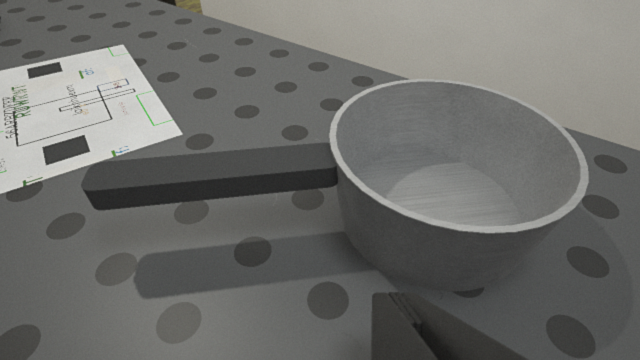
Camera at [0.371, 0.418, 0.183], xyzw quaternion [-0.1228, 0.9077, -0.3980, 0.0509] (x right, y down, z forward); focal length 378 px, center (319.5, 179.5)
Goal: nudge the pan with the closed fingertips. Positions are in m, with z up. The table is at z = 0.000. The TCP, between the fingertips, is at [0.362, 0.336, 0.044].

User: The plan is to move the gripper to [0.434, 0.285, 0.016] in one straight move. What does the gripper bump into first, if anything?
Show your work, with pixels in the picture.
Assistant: Path of the gripper's tip: [393, 307] to [274, 222]
Height above the table: 0.044 m to 0.016 m
Nothing is in the way.
Answer: Nothing
